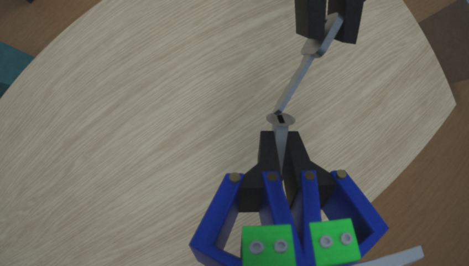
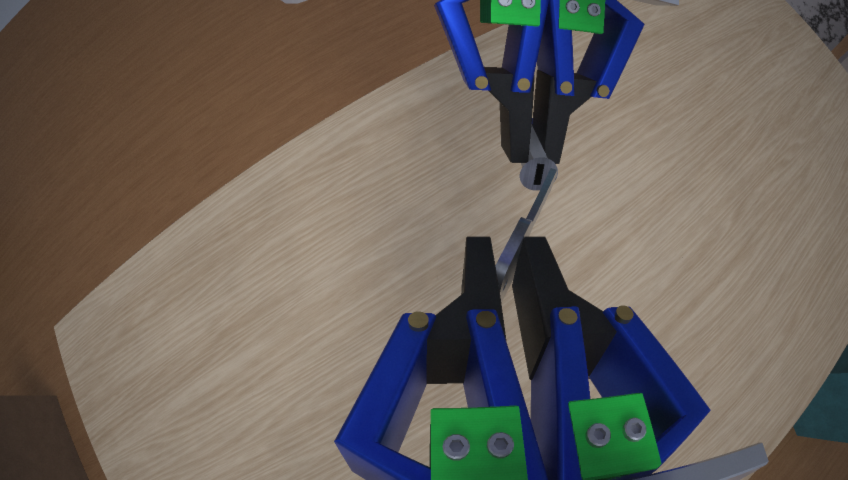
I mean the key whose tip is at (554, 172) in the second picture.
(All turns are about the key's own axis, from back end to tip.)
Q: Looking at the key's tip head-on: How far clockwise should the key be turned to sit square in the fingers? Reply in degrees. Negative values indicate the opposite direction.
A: -3
